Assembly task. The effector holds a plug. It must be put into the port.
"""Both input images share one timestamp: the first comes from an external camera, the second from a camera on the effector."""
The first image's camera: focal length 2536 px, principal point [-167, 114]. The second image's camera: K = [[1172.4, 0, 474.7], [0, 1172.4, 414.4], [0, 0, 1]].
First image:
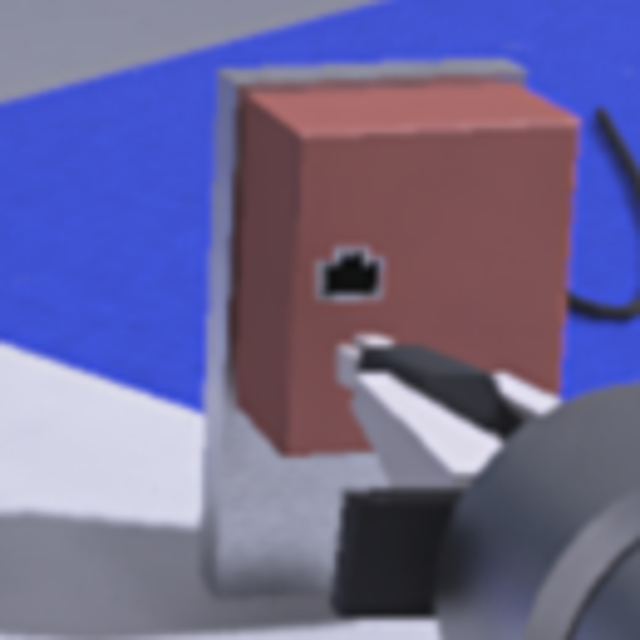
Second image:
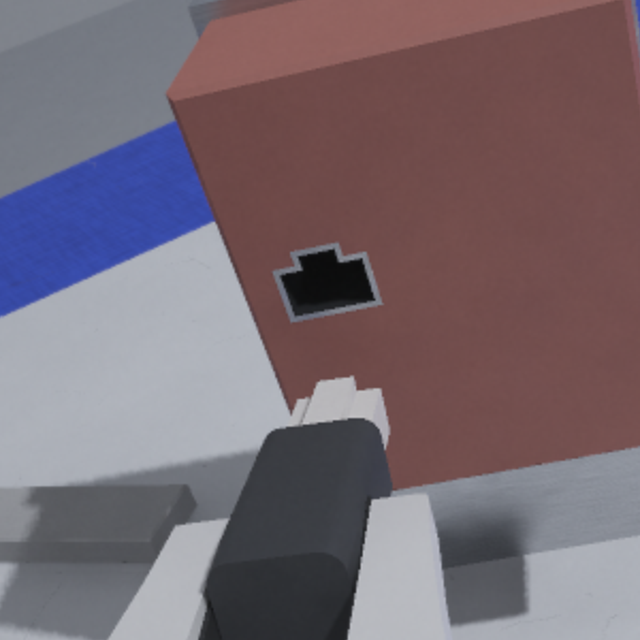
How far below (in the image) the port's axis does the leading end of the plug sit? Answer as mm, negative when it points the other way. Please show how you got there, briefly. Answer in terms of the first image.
Leading end at [364, 364], port at [350, 279]
Gap along the axis ≈ 11.3 mm
Pushed straight in, it lands at [343, 345]
Its miss has a component of 65.7 px toward the bottom of the picture
Scale that way ≈ 4.73 px/mm
Offset = 65.7 / 4.73 = 13.9 mm
So: 13.9
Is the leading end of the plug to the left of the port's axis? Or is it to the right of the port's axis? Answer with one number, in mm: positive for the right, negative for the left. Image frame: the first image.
-0.6
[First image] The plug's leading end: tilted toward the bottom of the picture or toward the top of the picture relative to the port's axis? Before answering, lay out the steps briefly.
Leading end at [364, 364]
30 mm back along its center line: [424, 390]
If it were straight, that would be at [422, 418]
The difference has a component of 26.7 px toward the top of the picture
At about 5.07 px/mm, that's 26.7 / 5.07 = 5.3 mm
Its back end leans asin(5.3 / 30) = 10° that way, so its leading end points toward the bottom of the picture
So: down
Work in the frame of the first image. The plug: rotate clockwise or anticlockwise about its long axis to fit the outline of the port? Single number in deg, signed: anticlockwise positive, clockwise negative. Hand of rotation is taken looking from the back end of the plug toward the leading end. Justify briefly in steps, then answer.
Across its leading end, its midline runs from [363, 386] to [365, 341]
Matched to the port, that would run from [364, 386] to [363, 342]
So it's rolled about 3° clockwise
So: 3
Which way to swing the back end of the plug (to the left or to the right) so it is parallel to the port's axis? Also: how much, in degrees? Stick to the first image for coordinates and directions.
0 degrees
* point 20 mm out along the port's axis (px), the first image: [387, 311]
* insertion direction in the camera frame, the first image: [-0.16, -0.24, 0.96]
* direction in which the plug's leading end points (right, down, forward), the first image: [-0.17, -0.07, 0.98]
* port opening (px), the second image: [327, 287]
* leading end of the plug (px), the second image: [344, 414]
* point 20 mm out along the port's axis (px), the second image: [311, 365]
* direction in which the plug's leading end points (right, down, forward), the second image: [0.03, -0.43, 0.90]
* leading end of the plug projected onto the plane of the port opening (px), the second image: [351, 369]
